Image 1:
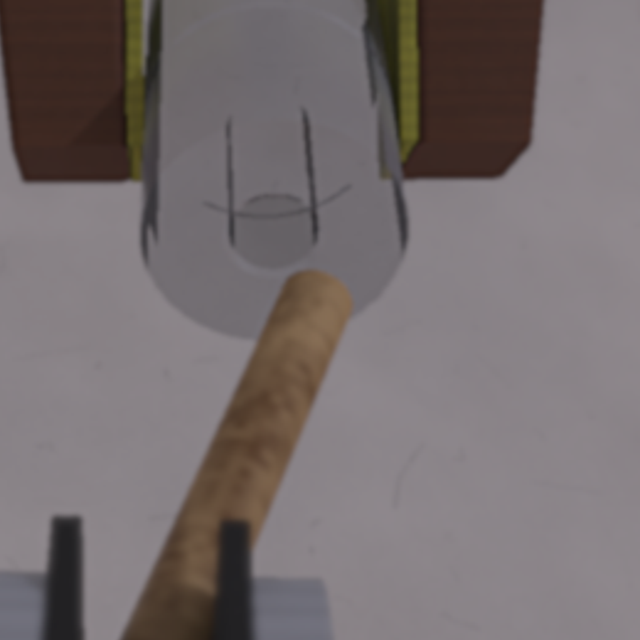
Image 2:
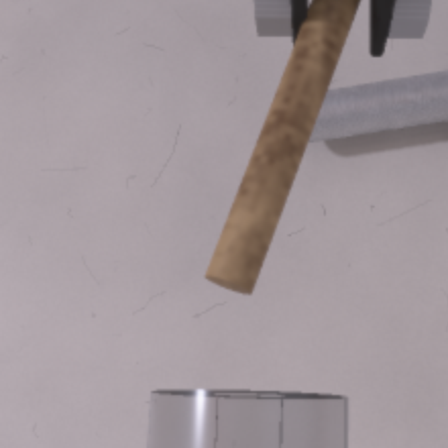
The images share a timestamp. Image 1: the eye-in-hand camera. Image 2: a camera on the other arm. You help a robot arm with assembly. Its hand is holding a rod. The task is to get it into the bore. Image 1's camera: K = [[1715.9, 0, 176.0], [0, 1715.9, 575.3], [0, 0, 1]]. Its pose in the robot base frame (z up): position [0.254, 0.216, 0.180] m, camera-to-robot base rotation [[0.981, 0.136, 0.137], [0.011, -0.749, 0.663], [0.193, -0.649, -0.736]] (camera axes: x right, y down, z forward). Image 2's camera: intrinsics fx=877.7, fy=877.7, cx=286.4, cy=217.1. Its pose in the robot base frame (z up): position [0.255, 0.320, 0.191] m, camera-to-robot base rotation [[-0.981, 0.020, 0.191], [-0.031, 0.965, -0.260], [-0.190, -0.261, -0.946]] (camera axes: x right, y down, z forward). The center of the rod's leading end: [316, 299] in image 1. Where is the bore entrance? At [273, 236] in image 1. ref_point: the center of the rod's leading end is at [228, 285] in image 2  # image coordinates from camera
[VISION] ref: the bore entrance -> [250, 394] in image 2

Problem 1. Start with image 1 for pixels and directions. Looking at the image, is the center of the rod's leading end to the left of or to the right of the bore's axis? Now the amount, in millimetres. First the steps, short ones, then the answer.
Leading end at [316, 299], bore at [273, 236]
Gap along the axis ≈ 10.2 mm
Pushed straight in, it lands at [309, 208]
Its miss has a component of 37.4 px to the right
Scale that way ≈ 14.27 px/mm
Offset = 37.4 / 14.27 = 2.6 mm
Answer: 2.6 mm right
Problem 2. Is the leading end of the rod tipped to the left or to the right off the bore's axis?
right
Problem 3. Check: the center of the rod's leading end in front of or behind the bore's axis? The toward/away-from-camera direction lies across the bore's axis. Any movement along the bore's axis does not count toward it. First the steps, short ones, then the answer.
Image 1: leading end at [316, 299], bore at [273, 236]
Image 2: leading end at [228, 285], bore at [250, 394]
Let g be the gap along the axis, d the offset away from image 1's camera, and s the offset to the right in image 1
s ≈ 2.6 mm
In image 1 it looks 4.2 mm out along the axis: 0.59 g + 0.81 d - 0.01 s = 4.2
In image 2 it looks 10.3 mm out along the axis: 1.0 g - 0.04 d = 10.3
Solving: g = 10.2 mm, d = -2.2 mm
Answer: in front
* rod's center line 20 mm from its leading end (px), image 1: [225, 508]
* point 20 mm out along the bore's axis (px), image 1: [284, 427]
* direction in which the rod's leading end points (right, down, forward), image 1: [0.32, -0.71, 0.63]
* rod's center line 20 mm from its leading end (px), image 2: [297, 103]
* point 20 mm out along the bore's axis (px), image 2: [257, 194]
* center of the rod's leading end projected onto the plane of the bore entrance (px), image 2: [223, 393]
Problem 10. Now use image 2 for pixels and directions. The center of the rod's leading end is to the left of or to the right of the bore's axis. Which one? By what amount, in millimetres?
2.5 mm left
